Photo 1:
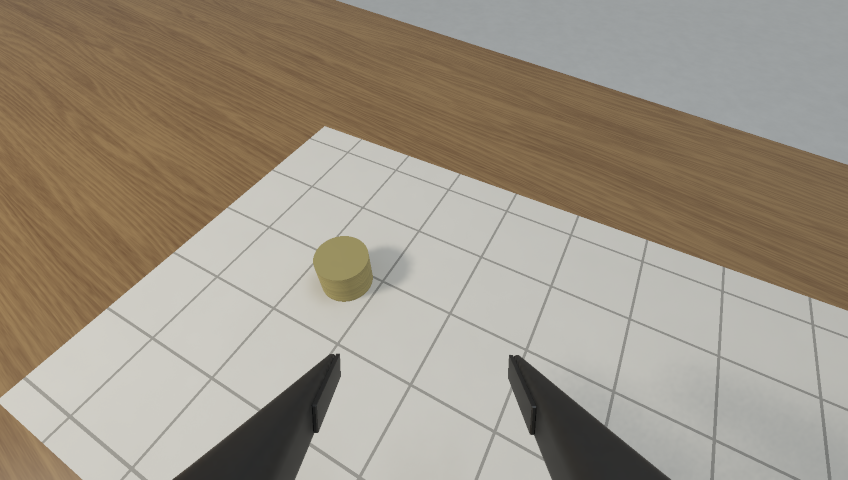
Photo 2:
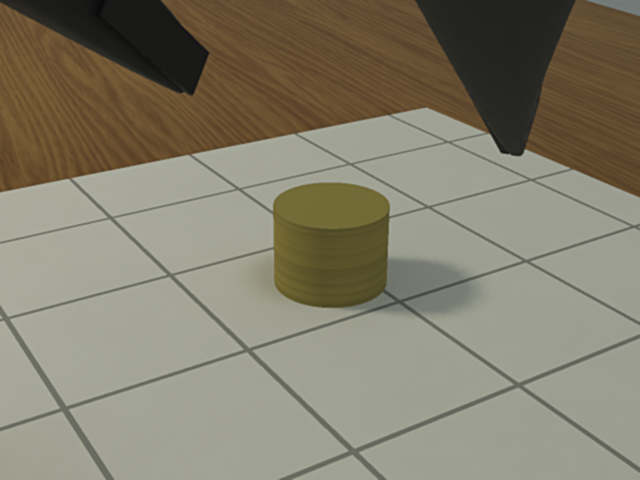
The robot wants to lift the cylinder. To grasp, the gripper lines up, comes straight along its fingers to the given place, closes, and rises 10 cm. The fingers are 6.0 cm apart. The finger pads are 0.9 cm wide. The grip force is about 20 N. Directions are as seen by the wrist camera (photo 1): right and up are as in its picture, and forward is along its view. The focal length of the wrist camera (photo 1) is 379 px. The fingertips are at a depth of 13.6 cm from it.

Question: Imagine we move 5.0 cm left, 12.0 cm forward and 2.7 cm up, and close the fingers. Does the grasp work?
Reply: Yes

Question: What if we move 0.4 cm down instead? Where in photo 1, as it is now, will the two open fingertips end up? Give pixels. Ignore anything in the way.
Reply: (340, 376) and (508, 377)

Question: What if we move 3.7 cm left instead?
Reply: (237, 364) and (404, 365)

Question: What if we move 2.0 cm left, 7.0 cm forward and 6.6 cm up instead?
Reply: (331, 200) and (442, 201)

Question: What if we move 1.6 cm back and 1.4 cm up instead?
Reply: (329, 338) and (519, 340)

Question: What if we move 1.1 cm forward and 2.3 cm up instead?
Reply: (346, 296) and (501, 297)

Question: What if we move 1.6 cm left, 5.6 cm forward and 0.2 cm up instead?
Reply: (333, 324) and (451, 325)
